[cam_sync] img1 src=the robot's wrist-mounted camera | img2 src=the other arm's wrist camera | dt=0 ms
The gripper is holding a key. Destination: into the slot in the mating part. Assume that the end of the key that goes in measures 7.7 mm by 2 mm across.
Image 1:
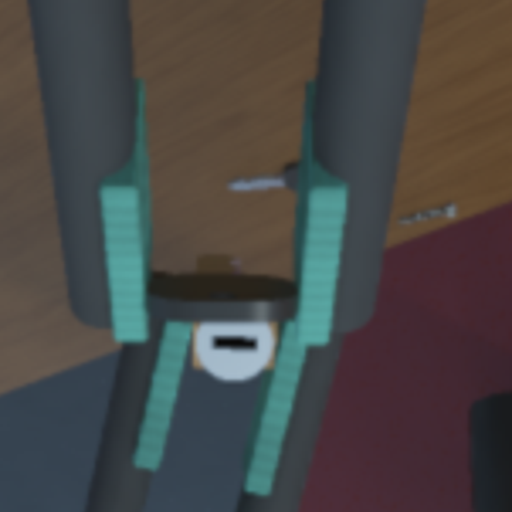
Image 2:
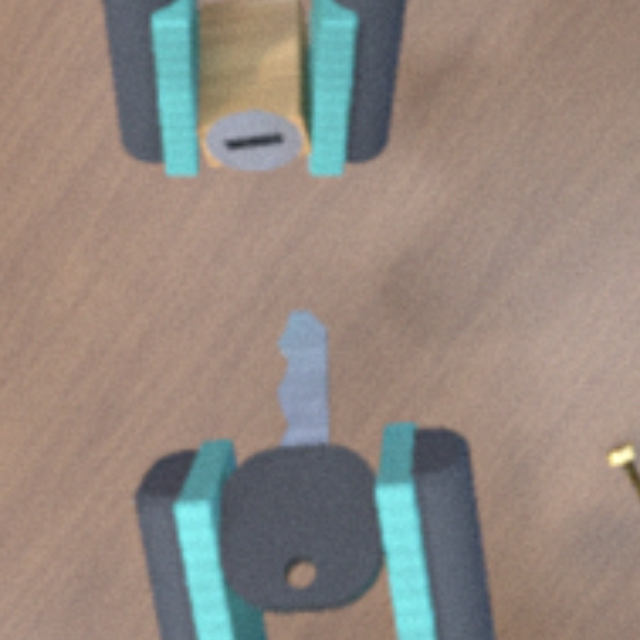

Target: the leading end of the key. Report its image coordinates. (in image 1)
(220, 259)
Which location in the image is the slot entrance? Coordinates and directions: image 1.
(234, 343)
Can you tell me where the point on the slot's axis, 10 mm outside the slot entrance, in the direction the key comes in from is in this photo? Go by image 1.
(234, 356)
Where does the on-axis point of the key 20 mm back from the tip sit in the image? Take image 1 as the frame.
(221, 282)
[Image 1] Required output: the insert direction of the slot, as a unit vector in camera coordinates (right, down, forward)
[0.02, -0.24, 0.97]
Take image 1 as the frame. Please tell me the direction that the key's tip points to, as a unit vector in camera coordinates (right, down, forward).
[0.01, -0.24, 0.97]
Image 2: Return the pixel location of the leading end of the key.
(300, 314)
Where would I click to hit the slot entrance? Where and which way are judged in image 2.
(254, 141)
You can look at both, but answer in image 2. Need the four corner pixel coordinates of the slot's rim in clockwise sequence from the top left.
(223, 140), (281, 132), (285, 143), (227, 150)
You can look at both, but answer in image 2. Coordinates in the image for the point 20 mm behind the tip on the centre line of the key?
(301, 446)
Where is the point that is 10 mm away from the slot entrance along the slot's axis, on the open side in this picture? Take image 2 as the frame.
(254, 200)
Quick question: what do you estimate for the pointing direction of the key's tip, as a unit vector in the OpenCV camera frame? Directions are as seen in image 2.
[0.01, -0.81, 0.59]
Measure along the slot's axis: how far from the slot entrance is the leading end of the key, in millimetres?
18 mm
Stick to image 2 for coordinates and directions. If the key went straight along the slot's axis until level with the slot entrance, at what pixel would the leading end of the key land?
(298, 211)
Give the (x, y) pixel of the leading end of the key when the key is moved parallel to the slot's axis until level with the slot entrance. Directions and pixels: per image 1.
(220, 242)
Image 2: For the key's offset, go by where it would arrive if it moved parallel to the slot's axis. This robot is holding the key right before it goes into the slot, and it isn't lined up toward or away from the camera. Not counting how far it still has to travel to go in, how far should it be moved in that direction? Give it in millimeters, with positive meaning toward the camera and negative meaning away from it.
+17 mm
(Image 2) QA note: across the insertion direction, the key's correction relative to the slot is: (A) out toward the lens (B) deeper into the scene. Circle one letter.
A
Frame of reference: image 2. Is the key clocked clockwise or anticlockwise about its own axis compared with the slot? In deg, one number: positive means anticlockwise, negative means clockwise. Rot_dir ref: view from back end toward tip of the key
0
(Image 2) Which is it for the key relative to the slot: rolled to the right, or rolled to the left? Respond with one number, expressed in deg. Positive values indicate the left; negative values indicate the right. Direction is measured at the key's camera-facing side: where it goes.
0
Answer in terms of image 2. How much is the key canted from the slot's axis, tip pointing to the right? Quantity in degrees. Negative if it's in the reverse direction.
1
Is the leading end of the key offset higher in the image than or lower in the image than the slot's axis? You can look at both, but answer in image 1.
higher
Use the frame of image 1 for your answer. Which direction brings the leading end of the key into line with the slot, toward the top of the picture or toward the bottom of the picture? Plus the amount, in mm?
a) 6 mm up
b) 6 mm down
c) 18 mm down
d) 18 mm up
c
